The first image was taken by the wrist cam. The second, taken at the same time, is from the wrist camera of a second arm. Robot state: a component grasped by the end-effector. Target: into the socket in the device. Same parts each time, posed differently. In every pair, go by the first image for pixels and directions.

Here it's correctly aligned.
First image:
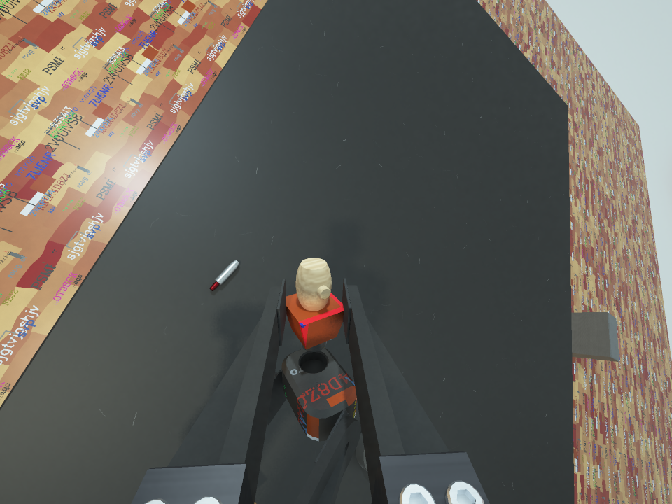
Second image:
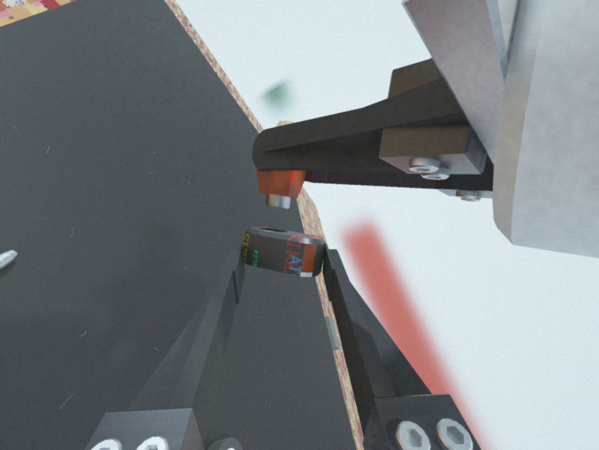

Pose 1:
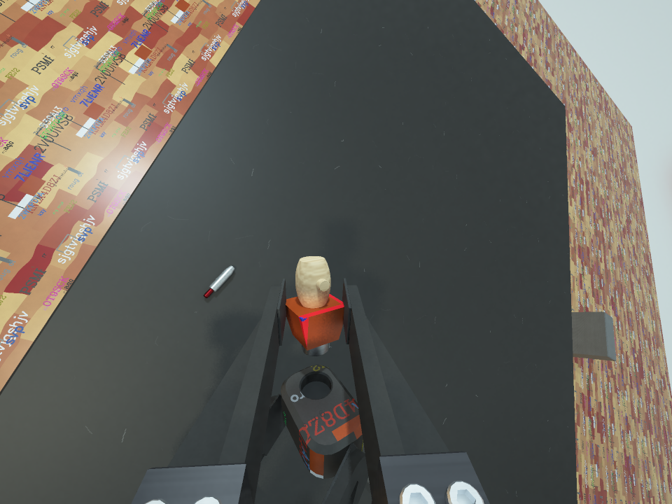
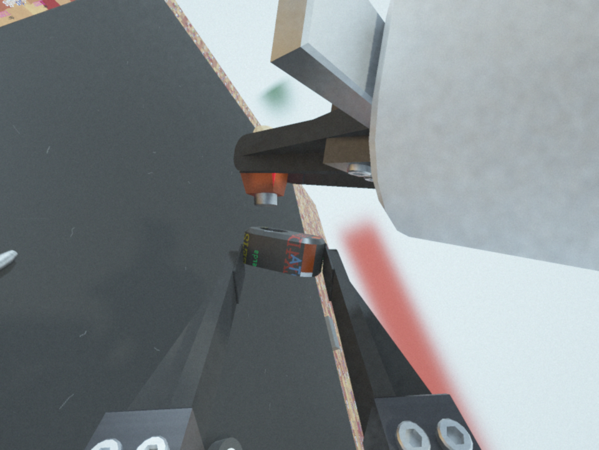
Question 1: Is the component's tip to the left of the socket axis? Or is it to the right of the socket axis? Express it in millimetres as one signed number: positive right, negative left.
-0.3
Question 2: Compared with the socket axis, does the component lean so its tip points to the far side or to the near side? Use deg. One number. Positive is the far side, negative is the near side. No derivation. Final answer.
-11.6

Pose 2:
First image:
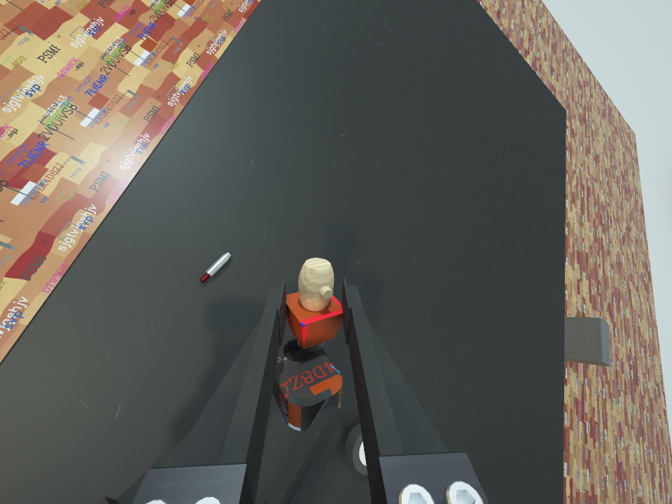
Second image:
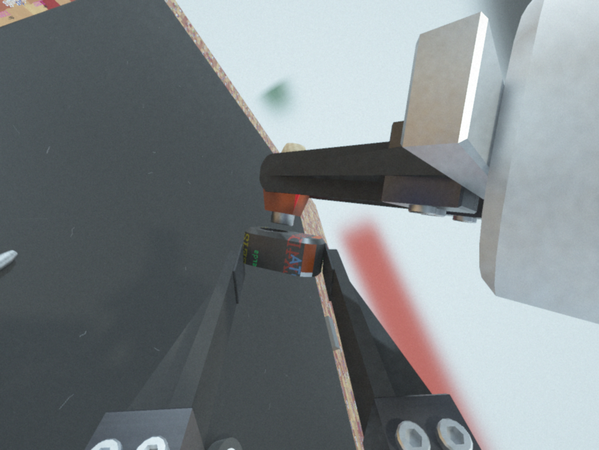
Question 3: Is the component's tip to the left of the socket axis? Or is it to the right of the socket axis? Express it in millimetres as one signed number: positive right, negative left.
5.2

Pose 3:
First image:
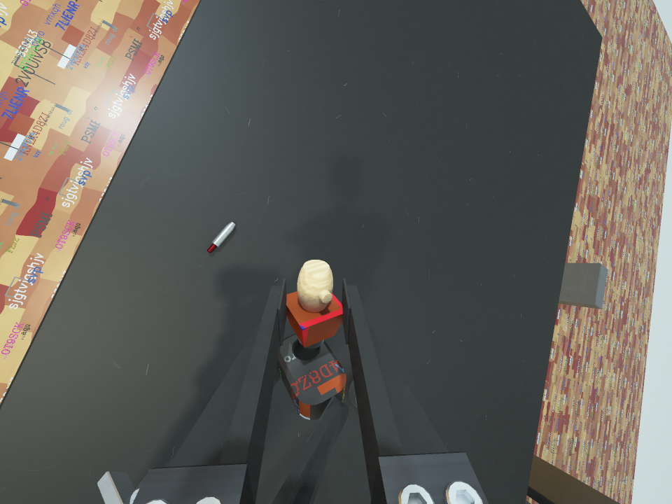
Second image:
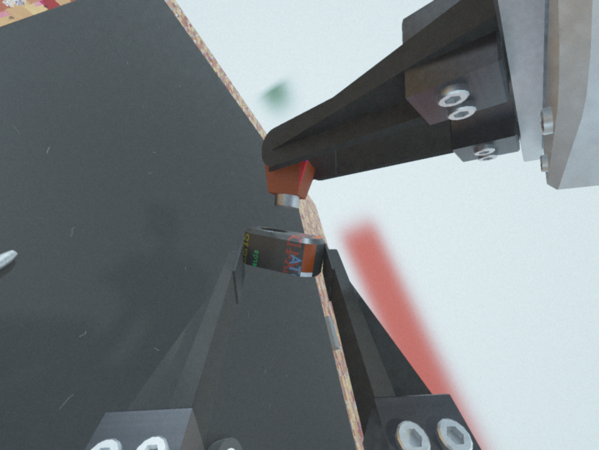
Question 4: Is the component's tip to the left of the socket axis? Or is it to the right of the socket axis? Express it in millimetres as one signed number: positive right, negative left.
2.5
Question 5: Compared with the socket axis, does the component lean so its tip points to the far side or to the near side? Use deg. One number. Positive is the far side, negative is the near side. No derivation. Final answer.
-4.8

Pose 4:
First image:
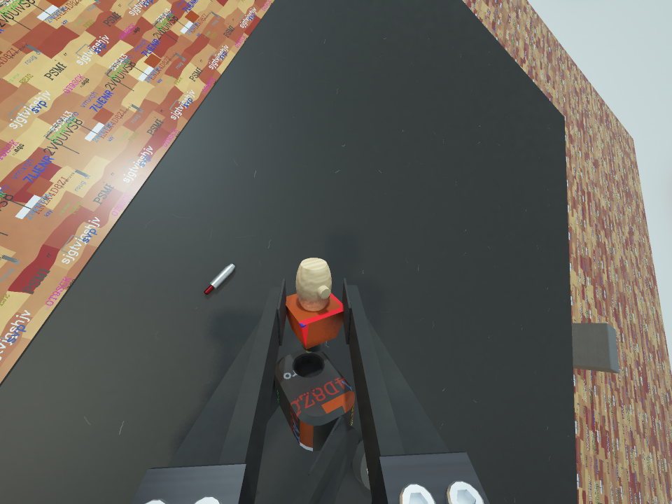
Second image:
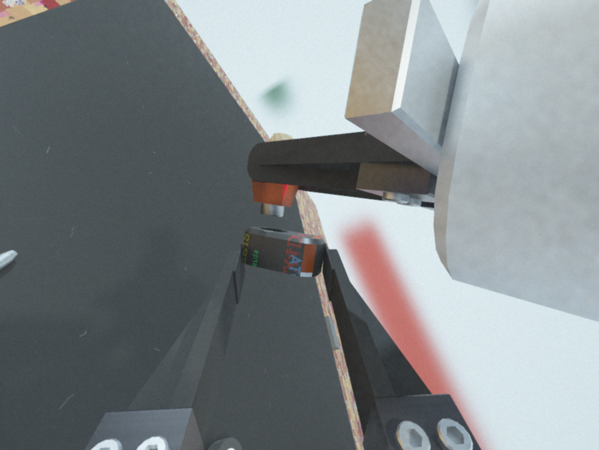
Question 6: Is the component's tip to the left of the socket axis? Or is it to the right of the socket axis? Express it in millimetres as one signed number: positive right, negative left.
2.1
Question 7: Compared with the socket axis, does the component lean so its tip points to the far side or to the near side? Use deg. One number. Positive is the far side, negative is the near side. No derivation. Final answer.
1.7

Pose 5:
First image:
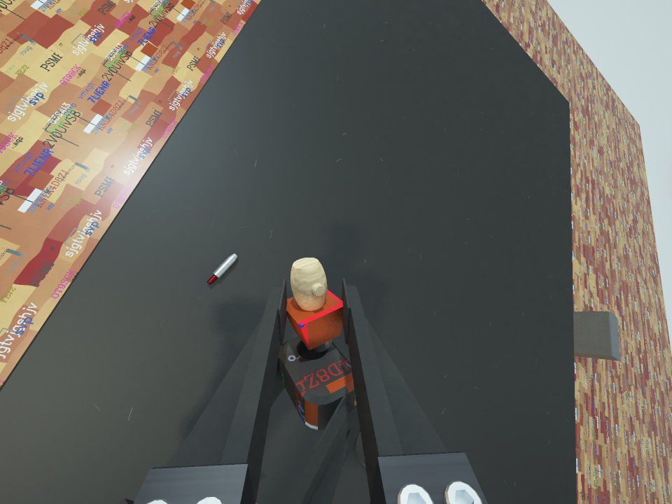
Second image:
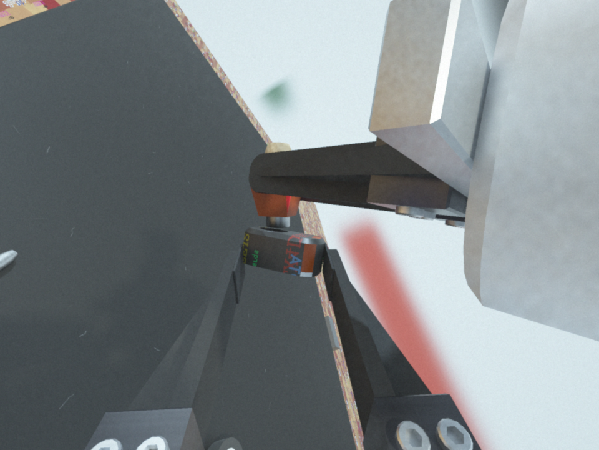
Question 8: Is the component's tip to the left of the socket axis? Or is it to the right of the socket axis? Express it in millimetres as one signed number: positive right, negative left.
2.8
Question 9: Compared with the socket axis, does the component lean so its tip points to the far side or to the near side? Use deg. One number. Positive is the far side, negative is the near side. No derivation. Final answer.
-2.3
